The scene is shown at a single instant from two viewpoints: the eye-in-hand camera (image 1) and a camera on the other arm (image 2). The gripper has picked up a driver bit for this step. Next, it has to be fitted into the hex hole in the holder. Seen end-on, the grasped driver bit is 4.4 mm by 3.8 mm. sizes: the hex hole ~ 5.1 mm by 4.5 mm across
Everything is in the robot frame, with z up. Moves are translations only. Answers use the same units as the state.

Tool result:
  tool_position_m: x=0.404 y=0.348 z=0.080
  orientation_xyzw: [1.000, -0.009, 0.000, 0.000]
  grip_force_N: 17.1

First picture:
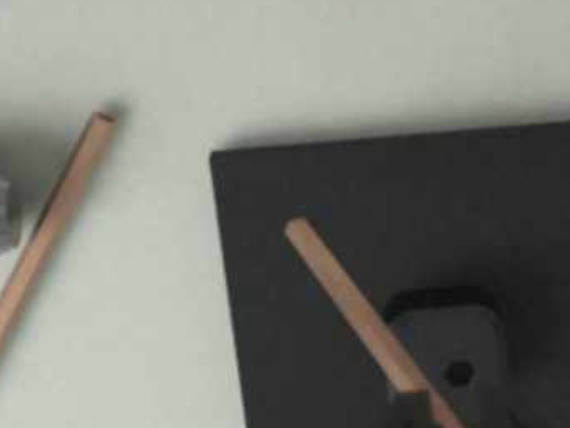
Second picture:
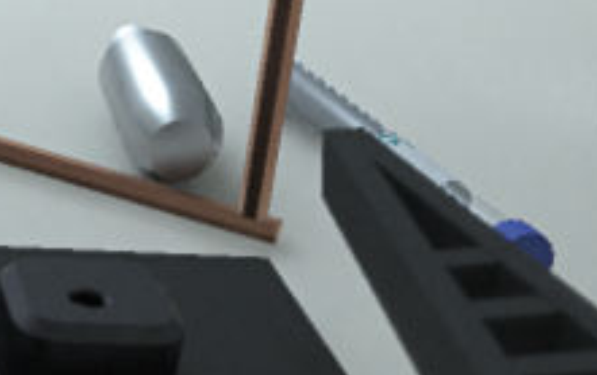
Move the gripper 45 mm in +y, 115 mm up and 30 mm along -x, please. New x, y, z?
x=0.374 y=0.393 z=0.195
